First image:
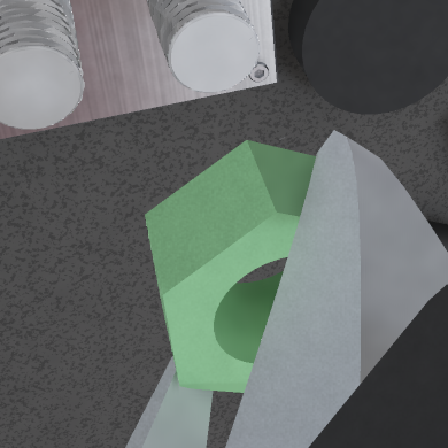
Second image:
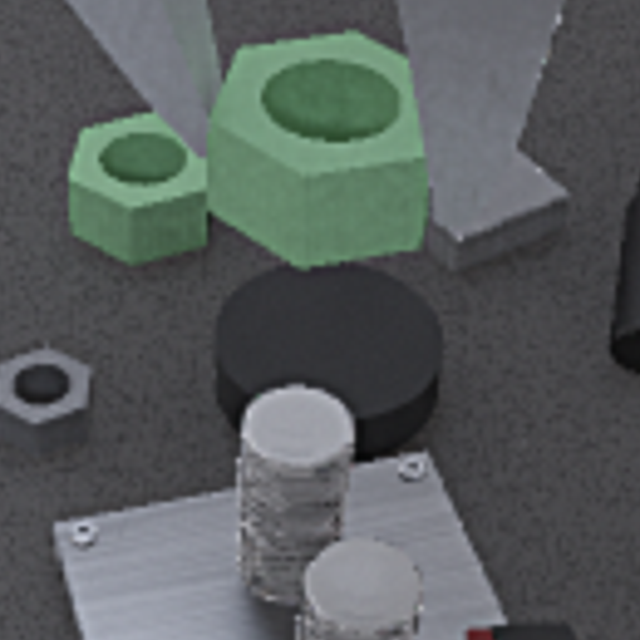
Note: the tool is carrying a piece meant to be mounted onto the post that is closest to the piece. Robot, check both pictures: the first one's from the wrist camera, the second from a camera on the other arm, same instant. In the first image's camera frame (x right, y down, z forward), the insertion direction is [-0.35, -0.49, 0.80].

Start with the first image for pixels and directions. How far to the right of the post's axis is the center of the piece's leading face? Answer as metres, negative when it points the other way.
-0.005
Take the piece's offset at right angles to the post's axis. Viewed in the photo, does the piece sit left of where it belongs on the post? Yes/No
Yes
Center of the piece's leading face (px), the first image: (256, 233)
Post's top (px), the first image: (215, 54)
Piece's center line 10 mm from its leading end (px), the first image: (272, 277)
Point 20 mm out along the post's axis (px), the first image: (236, 106)
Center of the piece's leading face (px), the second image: (326, 192)
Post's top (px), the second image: (298, 424)
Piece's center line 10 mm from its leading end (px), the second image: (329, 138)
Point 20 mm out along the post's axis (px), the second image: (304, 339)
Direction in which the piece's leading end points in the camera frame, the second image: [0.05, 0.74, 0.67]
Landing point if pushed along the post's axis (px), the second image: (308, 443)
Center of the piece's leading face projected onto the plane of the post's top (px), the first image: (191, 60)
